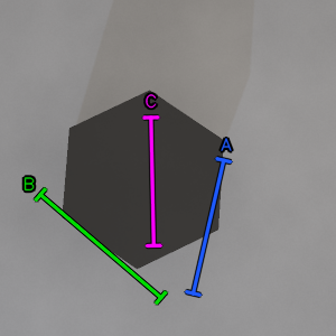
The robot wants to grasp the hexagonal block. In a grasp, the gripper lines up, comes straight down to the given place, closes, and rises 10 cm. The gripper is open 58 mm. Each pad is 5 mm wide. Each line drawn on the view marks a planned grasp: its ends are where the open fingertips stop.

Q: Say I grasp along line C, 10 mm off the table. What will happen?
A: A finger hits the hexagonal block on the way in.
